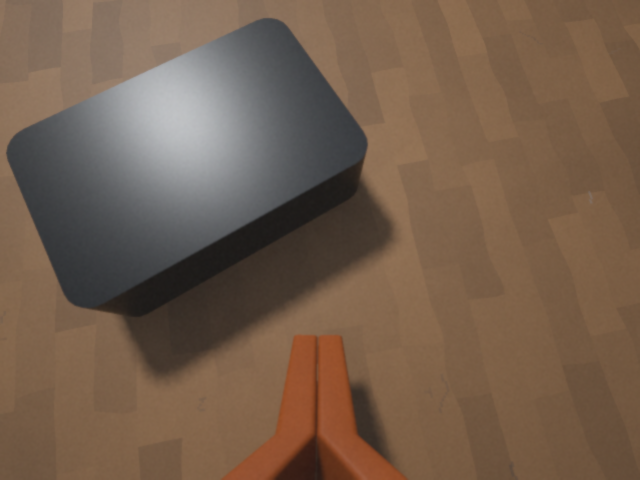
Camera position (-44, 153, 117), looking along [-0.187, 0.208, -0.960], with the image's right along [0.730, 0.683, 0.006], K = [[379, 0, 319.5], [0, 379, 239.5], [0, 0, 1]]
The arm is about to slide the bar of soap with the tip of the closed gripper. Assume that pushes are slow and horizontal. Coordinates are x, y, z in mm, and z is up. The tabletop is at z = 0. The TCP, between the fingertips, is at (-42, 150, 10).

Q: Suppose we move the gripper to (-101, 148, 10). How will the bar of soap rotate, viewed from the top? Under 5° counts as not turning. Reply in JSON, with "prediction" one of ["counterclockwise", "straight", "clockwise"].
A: {"prediction": "clockwise"}

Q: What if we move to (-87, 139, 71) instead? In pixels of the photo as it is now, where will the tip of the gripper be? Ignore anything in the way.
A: (5, 201)

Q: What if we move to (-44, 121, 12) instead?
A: (231, 448)
